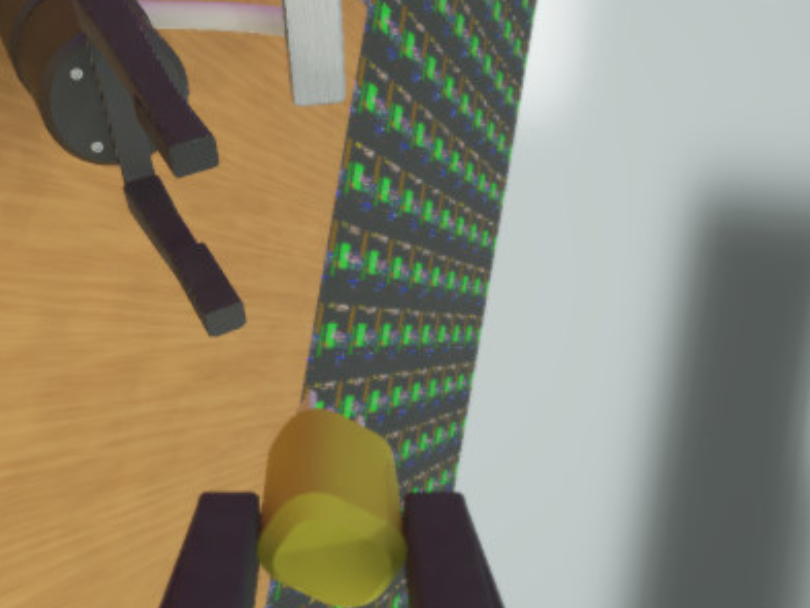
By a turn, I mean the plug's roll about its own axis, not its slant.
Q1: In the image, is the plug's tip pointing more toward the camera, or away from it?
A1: Away
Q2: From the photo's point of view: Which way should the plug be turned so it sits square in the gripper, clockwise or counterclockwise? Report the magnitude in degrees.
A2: Counterclockwise, 31°
